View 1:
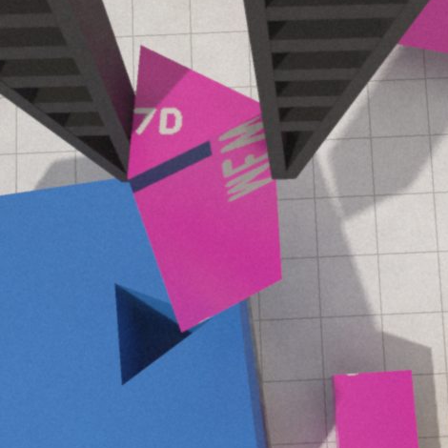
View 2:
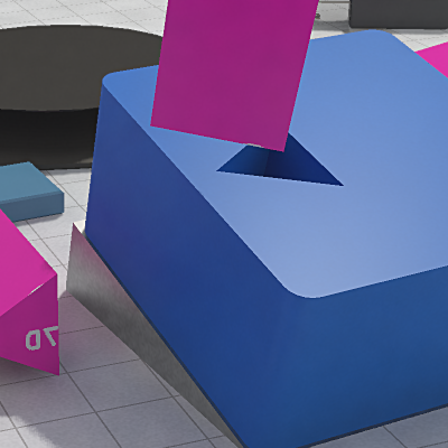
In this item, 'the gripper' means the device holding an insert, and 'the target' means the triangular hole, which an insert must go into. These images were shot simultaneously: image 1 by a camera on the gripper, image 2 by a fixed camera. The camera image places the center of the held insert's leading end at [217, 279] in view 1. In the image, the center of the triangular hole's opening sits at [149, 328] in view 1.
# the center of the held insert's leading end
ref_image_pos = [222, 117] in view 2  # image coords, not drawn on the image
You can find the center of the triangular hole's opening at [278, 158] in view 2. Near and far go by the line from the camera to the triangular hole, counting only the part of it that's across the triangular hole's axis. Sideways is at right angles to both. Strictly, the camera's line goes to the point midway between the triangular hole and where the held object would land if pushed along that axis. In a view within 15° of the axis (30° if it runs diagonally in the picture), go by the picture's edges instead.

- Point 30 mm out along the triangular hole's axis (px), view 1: [120, 283]
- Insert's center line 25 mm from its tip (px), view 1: [205, 227]
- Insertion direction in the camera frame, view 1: [0.03, 0.40, 0.92]
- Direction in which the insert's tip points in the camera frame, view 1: [0.00, 0.45, 0.89]
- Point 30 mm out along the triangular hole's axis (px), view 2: [311, 18]
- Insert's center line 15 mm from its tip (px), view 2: [235, 45]
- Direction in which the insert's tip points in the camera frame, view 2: [-0.05, 0.71, 0.70]
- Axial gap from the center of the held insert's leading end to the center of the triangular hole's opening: 14.8 mm
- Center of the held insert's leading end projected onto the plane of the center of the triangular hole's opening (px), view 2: [209, 184]
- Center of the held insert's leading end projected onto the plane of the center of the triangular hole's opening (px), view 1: [225, 301]

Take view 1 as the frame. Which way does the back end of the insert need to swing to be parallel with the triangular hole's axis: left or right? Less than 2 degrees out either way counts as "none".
Left

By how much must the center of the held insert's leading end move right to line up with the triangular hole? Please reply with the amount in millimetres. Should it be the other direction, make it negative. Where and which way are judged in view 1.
-18.0

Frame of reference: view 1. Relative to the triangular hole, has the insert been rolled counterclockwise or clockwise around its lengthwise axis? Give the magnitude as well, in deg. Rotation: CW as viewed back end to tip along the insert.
8 degrees clockwise

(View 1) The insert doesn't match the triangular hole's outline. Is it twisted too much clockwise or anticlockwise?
clockwise

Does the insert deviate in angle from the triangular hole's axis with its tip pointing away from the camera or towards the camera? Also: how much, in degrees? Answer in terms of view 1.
2 degrees towards

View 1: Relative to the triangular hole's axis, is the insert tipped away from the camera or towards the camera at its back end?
Away

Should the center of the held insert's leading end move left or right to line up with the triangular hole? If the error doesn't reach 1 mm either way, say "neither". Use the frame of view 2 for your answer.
Right
